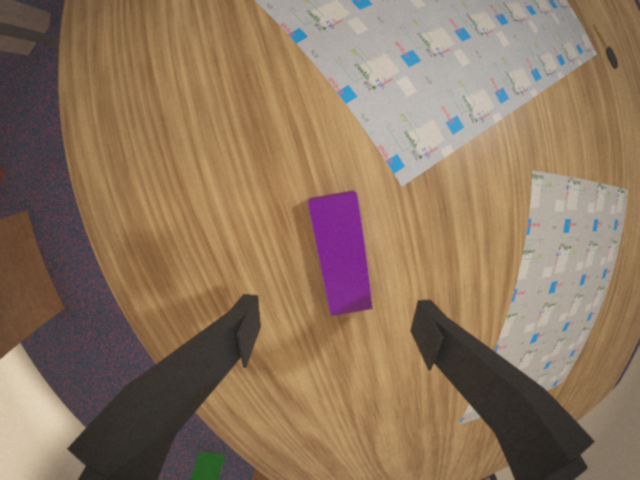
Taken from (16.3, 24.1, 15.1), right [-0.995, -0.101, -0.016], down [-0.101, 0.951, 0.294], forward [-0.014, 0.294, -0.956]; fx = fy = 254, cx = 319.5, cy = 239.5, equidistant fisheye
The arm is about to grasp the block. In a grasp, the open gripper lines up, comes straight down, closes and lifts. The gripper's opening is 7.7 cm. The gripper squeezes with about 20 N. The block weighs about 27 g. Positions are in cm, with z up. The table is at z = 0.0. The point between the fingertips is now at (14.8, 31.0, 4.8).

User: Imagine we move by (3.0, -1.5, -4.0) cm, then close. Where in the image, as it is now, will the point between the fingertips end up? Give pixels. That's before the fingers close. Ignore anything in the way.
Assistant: (288, 252)

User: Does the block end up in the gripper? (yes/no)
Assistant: no

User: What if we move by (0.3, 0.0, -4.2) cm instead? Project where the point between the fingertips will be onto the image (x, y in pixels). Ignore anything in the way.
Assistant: (330, 278)

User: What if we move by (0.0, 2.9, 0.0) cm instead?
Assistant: (331, 357)

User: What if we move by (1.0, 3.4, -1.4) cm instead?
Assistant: (313, 347)
